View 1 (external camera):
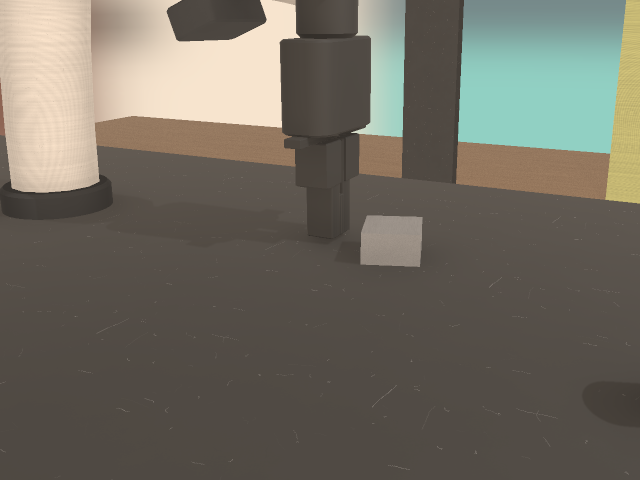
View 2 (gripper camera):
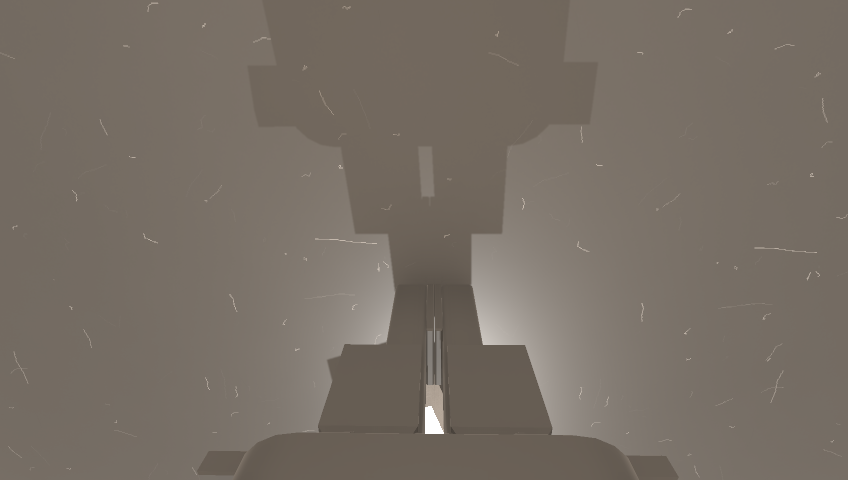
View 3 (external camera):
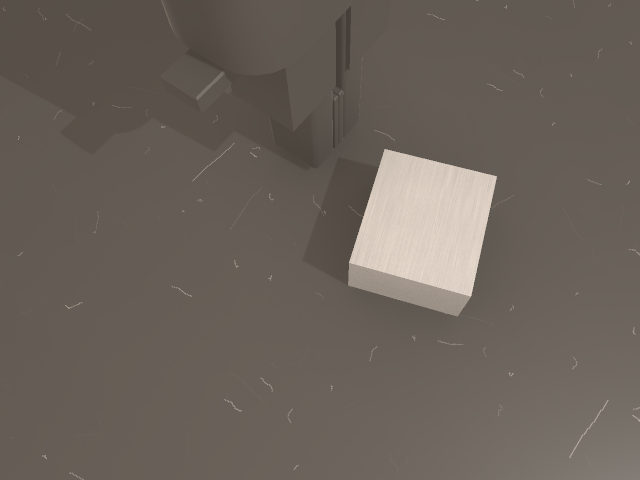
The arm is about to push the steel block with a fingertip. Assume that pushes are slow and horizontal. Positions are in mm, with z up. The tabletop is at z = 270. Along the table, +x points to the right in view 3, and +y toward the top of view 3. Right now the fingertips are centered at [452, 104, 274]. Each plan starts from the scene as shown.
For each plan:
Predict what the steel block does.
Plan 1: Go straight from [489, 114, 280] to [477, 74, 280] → It slides, and turns counterclockwise by about 30° (seen from above).
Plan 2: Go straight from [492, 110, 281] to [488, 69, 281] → It slides along with almost no turn.
